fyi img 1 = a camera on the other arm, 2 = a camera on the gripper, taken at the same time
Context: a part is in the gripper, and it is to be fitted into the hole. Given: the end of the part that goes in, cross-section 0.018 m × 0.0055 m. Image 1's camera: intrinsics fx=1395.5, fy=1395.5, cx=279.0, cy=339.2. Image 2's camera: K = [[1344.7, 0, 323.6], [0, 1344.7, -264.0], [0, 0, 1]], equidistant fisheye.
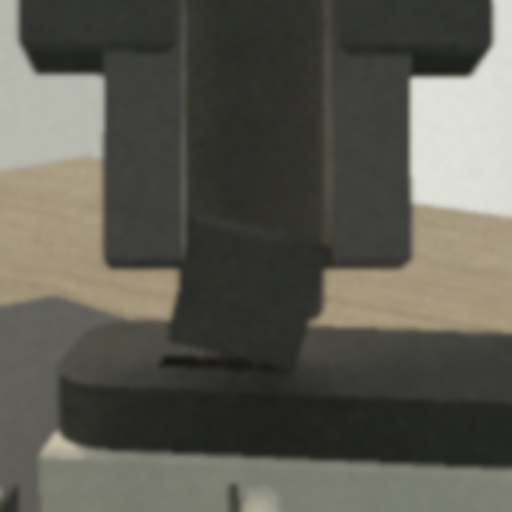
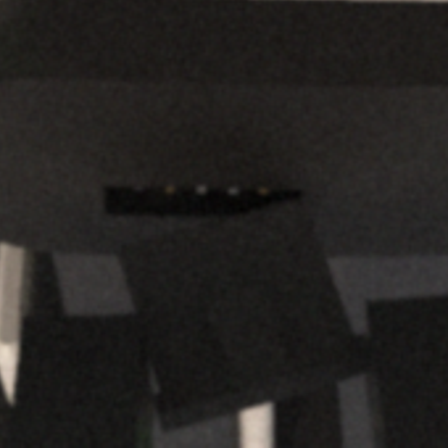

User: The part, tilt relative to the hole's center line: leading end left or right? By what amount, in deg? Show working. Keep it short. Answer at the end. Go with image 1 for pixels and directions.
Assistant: Leading end at (230,350)
10 mm back along its center line: (248,282)
If it were straight, that would be at (230,279)
The difference has a component of 18.2 px right
At about 7.39 px/mm, that's 18.2 / 7.39 = 2.5 mm
Its back end leans asin(2.5 / 10) = 14° that way, so its leading end points left
Answer: Left, 14°
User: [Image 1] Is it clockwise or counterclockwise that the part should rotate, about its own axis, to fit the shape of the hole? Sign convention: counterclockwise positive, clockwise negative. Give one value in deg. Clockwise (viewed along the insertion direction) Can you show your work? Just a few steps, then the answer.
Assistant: Across its leading end, its midline runs from (166,335) to (293,365)
Matched to the hole, that would run from (167,332) to (293,368)
So it's rolled about 8° counterclockwise
Answer: -8
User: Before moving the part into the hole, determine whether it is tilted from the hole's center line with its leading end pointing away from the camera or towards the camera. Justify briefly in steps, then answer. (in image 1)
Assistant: If it were straight, the part would be seen about 73° from end-on
It's seen about 72° from end-on
Its back end leans 73 - 72 = 1° towards the camera, so its leading end points away from the camera
Answer: Away
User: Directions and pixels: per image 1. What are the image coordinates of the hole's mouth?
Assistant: (225,363)
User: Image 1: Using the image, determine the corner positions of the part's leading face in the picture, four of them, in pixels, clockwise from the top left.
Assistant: (167,329), (292,359), (294,372), (165,341)
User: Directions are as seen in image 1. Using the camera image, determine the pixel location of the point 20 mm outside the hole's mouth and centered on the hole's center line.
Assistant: (225,221)
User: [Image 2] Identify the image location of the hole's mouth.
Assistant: (202,203)
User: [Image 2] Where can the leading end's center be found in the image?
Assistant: (210,233)
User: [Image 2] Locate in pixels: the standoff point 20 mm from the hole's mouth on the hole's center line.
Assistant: (210,401)
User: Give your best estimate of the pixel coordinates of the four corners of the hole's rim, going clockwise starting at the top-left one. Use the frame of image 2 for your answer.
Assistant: (104,186), (303,189), (295,218), (103,215)
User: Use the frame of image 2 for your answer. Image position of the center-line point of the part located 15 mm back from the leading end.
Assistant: (258,374)
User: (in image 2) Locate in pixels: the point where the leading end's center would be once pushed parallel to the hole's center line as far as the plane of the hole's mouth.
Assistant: (210,211)
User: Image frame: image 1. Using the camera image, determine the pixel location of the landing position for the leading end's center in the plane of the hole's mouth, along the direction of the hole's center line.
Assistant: (230,366)
